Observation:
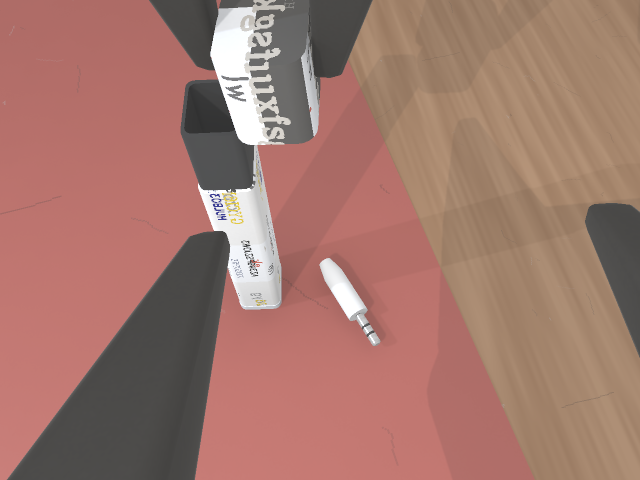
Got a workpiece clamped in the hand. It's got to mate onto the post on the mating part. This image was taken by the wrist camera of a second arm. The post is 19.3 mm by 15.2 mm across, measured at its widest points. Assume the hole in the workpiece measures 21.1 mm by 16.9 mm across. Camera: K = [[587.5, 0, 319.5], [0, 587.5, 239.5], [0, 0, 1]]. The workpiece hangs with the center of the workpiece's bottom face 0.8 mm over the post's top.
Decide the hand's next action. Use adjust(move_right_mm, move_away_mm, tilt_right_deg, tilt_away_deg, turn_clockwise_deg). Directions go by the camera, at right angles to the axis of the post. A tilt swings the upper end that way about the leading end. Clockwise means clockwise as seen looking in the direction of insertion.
adjust(-16.7, 4.9, 4, -1, -4)
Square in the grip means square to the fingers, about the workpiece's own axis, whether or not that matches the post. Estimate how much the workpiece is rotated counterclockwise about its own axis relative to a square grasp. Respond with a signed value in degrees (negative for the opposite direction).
4
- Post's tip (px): x=212, y=106
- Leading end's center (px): x=279, y=107
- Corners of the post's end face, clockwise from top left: x=186, y=80, x=243, y=78, x=240, y=135, x=179, y=137
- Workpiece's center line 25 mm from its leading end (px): x=261, y=27
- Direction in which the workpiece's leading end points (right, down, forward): [0.10, 0.49, 0.86]
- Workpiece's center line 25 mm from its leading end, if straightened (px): x=269, y=26
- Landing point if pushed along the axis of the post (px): x=280, y=109
